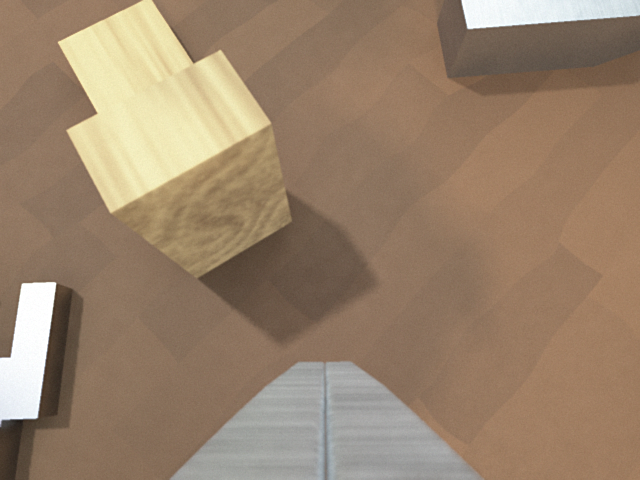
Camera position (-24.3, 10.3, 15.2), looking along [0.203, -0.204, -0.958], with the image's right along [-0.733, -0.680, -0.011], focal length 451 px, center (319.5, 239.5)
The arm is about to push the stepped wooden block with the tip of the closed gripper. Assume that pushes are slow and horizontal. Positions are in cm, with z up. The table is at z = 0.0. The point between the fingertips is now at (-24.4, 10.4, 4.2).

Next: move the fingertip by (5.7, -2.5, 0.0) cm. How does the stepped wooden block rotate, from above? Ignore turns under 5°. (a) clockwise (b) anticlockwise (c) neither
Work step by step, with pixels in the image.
The push goes from (325, 380) to (233, 157).
In the image, it goes mostly up.
The center of mass is at (183, 149). Projected to the push's height, it's at (162, 114).
The push's line passes right of the center of mass.
Pushing up, right of the center of mass, turns it counterclockwise.
Answer: b
